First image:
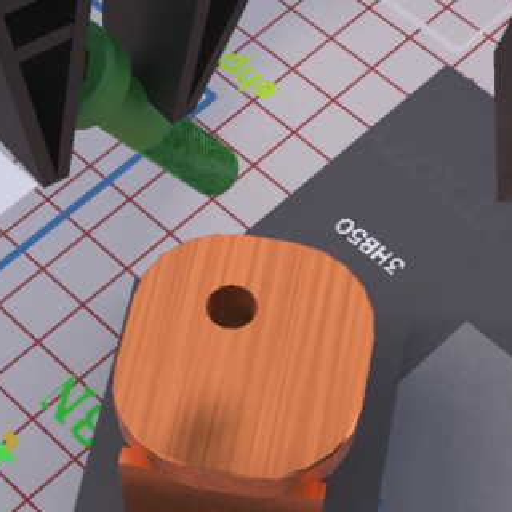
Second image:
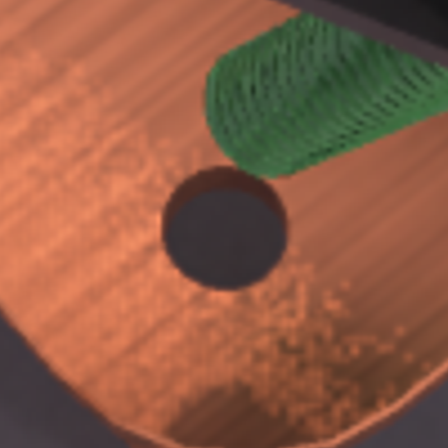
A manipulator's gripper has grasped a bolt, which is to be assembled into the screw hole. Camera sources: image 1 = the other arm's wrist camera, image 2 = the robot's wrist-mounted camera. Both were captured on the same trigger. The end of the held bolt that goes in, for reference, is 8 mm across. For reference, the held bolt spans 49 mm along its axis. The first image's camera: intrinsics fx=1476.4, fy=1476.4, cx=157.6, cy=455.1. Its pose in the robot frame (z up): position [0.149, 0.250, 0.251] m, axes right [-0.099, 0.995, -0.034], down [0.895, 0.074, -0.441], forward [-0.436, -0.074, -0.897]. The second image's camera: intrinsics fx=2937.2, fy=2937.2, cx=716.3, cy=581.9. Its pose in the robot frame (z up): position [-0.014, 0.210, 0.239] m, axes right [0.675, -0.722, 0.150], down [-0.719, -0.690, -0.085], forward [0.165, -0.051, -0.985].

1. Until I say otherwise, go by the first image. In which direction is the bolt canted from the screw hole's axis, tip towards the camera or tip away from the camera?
Away
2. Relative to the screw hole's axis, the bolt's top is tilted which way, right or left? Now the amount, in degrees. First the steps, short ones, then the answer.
Tip at (215, 171)
30 mm back along its center line: (130, 112)
If it were straight, that would be at (215, 29)
The difference has a component of 83.1 px left
At about 7.72 px/mm, that's 83.1 / 7.72 = 10.8 mm
Its top leans asin(10.8 / 30) = 21° that way, so its tip points right
Answer: Left, 21 degrees
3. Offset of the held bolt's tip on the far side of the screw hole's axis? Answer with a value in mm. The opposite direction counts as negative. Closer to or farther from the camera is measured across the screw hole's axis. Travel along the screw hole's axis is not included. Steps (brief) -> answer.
Tip at (215, 171), screw hole at (231, 306)
Gap along the axis ≈ 38.9 mm
Pushed straight in, it lands at (214, 310)
Its miss has a component of 3.4 px towards the camera
Scale that way ≈ 4.98 px/mm
Offset = 3.4 / 4.98 = 0.7 mm
Answer: -0.7
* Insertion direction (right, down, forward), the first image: [0.03, 0.44, 0.90]
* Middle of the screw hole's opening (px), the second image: (225, 228)
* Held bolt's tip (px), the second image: (262, 112)
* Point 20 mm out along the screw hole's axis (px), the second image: (220, 163)
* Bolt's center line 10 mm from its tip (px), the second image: (354, 69)
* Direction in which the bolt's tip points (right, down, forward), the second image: [-0.62, 0.11, 0.78]
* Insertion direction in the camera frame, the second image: [-0.15, 0.08, 0.99]
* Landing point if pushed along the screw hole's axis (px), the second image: (263, 247)
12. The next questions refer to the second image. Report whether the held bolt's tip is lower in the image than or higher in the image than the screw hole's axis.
Lower
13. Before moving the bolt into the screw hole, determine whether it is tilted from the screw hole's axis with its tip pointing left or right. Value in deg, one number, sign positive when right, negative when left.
-30
